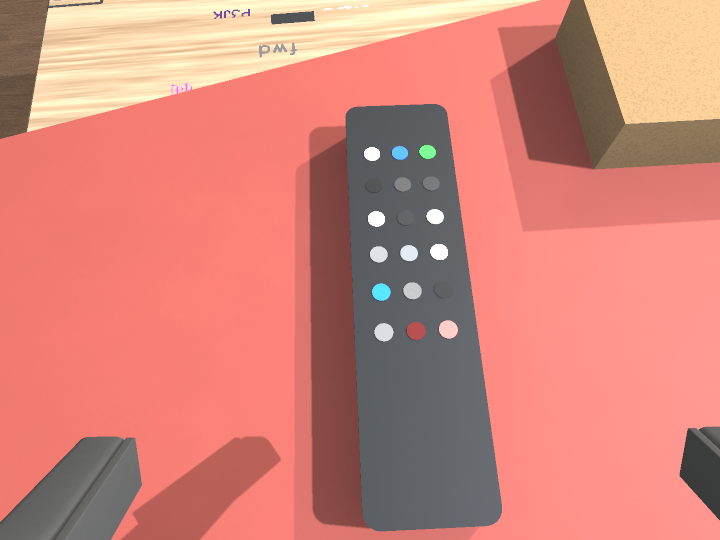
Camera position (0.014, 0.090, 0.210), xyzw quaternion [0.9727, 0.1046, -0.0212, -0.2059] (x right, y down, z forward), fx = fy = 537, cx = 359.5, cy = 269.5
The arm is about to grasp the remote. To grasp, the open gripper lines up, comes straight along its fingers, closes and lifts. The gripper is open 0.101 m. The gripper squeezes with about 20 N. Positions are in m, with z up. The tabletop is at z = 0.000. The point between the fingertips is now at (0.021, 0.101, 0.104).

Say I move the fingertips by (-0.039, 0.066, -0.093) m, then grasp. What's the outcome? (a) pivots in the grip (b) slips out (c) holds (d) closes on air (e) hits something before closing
e

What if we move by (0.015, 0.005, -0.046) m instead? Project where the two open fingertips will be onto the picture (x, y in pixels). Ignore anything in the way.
(263, 465) and (644, 459)

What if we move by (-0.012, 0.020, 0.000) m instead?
(120, 346) and (619, 338)
